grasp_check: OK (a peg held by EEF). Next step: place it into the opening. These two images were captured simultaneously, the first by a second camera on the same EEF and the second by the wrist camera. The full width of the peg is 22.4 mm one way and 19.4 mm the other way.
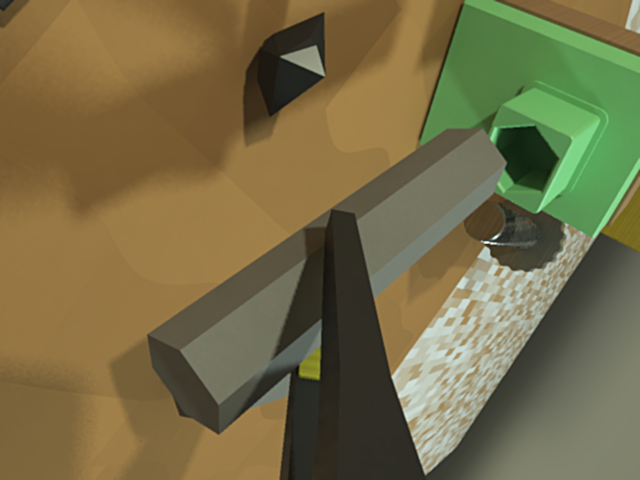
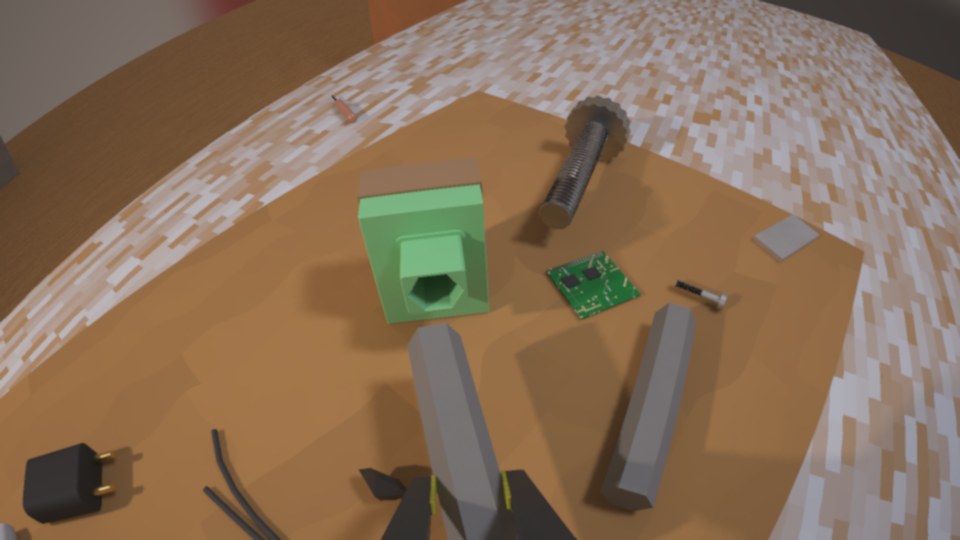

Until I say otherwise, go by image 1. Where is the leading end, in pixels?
(470, 161)
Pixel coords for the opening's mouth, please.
(518, 160)
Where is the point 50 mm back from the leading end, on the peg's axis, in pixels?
(357, 248)
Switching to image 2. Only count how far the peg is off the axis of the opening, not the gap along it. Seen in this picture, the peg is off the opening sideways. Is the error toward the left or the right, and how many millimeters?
Toward the left, 2 mm
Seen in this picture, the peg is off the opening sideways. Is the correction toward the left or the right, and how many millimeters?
Toward the right, 2 mm
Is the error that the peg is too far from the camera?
Yes
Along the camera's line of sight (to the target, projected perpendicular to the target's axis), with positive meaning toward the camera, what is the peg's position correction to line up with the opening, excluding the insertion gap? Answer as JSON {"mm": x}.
{"mm": 7}
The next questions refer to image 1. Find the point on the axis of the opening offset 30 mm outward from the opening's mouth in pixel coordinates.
(470, 193)
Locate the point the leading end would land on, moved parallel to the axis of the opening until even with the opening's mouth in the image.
(500, 142)
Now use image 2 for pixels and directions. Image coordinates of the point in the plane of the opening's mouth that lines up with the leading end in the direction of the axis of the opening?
(431, 305)
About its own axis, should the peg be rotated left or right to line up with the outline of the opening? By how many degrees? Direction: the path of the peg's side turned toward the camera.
Left, 2.4 deg
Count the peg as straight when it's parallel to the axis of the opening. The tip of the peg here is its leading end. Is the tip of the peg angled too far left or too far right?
Too far left
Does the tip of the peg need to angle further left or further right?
Further right
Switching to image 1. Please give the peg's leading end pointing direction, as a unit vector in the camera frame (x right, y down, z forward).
[0.66, -0.48, 0.58]
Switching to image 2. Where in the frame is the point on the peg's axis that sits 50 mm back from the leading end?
(460, 448)
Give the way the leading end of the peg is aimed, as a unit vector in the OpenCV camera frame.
[-0.24, -0.67, 0.70]
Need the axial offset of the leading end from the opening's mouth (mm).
19 mm
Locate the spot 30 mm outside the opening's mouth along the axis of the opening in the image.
(439, 349)
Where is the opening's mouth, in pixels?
(435, 293)
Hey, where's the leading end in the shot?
(434, 340)
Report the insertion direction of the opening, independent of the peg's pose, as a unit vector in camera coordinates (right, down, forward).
[-0.11, -0.69, 0.72]
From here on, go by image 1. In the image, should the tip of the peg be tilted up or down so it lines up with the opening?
down
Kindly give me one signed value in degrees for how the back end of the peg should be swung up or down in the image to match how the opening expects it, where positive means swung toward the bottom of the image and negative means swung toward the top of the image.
-7.0°
